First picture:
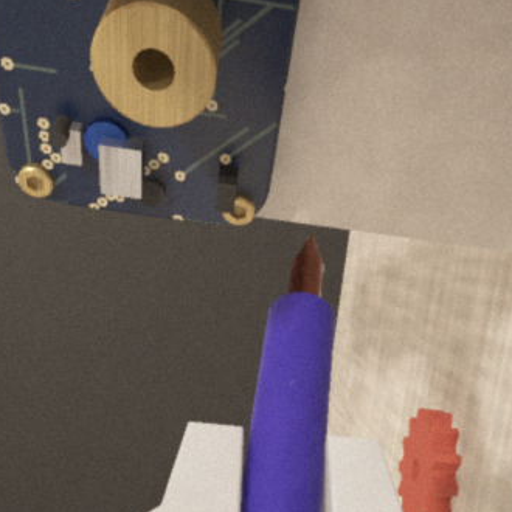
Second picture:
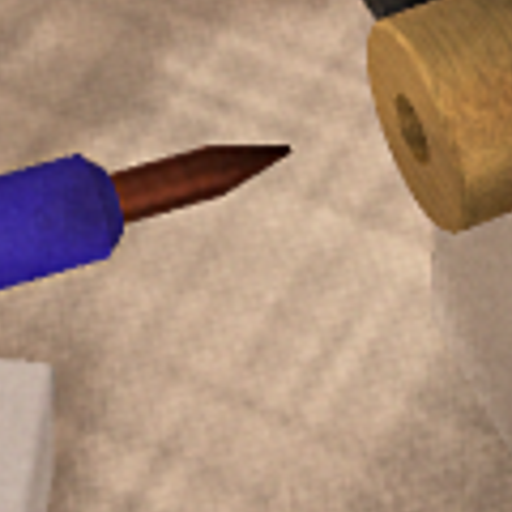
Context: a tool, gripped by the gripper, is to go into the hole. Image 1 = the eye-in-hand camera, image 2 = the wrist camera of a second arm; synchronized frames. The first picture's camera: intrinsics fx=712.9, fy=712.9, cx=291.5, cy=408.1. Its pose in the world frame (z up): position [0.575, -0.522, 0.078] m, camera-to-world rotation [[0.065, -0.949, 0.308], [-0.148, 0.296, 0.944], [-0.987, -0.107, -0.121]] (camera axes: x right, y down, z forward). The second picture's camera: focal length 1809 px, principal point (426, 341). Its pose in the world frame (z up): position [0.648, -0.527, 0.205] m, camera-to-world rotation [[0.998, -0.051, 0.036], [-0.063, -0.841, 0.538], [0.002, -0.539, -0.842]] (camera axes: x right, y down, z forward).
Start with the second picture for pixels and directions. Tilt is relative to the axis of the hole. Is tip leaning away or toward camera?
away
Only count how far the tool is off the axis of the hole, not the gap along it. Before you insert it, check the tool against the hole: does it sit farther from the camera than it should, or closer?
Farther
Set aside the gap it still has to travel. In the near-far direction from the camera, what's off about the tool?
It's too far from the camera.
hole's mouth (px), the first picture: (153, 70)
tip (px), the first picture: (311, 236)
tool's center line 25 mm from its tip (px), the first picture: (299, 338)
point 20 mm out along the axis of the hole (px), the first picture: (133, 141)
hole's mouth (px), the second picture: (412, 130)
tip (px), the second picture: (290, 149)
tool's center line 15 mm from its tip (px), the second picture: (146, 190)
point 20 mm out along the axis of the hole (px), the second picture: (181, 218)
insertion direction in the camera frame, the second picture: [0.90, -0.37, 0.24]
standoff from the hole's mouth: 2 mm
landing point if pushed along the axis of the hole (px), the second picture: (309, 142)
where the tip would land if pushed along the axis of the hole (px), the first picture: (311, 229)
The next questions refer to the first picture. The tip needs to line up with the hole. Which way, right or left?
left
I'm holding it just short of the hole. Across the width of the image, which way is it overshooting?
To the right.
